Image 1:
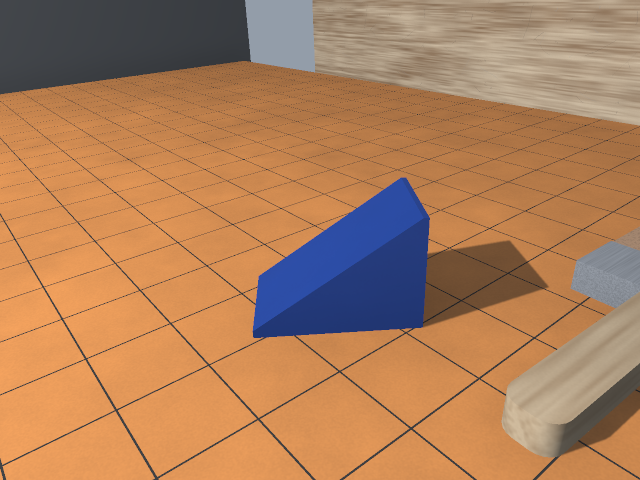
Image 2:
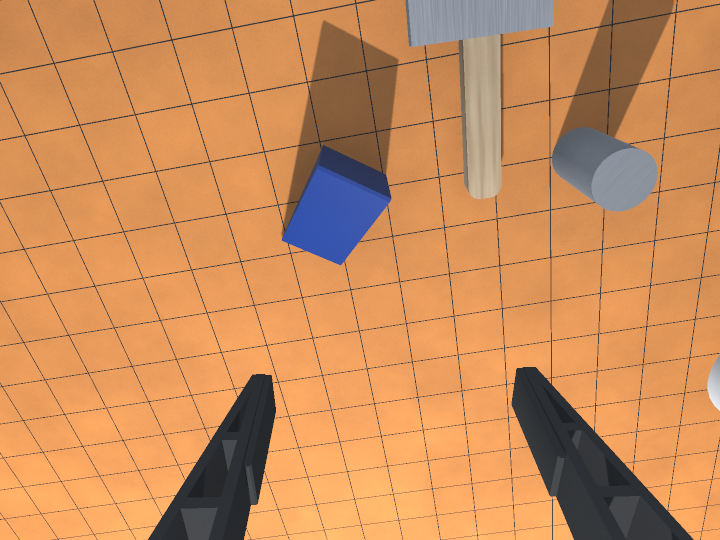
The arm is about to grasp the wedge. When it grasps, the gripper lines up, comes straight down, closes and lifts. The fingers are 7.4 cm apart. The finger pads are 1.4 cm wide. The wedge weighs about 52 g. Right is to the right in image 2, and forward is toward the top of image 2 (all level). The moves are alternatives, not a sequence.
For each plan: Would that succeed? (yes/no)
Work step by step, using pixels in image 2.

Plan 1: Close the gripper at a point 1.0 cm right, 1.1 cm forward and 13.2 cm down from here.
Open fingertips: (326, 213) and (464, 209)
Their height above the table: 2.4 cm
Way in: a finger hits the wedge at (324, 205).
Answer: no

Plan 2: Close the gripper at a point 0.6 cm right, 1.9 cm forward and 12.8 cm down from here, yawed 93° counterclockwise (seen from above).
Open fingertips: (383, 127) and (390, 263)
Their height above the table: 2.8 cm
Way in: clear.
The fingers overlap it by 1.6 cm from their tips.
They only catch its edge, so the first finger pushes it aside.
Answer: no
